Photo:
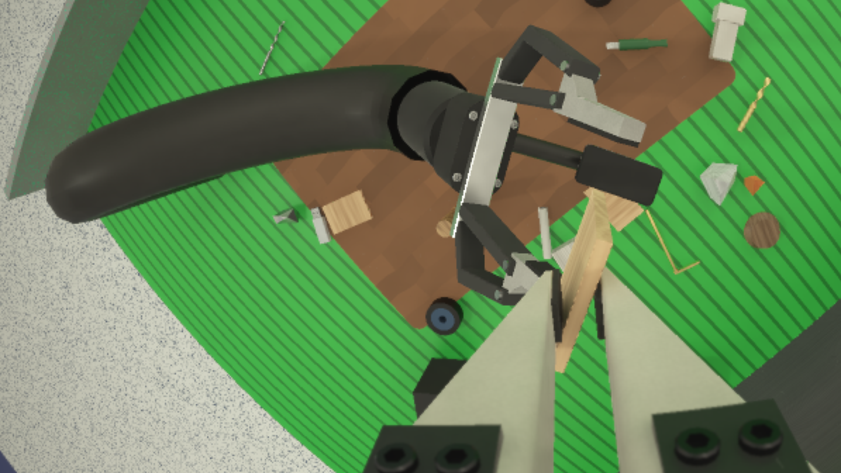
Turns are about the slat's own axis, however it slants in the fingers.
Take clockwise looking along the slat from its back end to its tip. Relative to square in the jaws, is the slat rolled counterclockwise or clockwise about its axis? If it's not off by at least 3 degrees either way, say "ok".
clockwise

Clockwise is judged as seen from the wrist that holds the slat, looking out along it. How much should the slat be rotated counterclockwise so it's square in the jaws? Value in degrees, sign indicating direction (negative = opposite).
23

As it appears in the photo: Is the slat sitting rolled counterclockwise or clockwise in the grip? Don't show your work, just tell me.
clockwise
